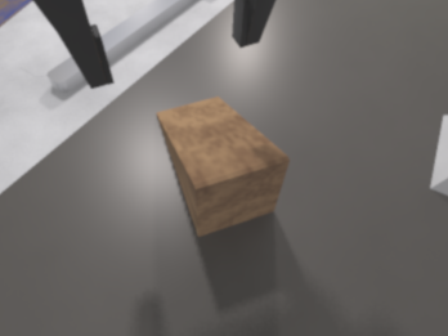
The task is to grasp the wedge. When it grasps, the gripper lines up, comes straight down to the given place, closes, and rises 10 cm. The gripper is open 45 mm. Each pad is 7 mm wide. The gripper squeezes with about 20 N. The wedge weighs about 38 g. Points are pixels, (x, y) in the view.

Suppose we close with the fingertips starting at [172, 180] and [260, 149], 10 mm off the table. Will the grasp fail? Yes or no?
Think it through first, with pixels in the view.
Way in: clear.
The fingers overlap it by 21 mm from their tips.
Width at the pads: 36 mm
Once gripped, the pads press on it head-on.
Weight: about 38 g
Center of mass: [217, 159], 0 mm horizontally from the middle of where it's gripped
The pads can hold that.
Answer: No
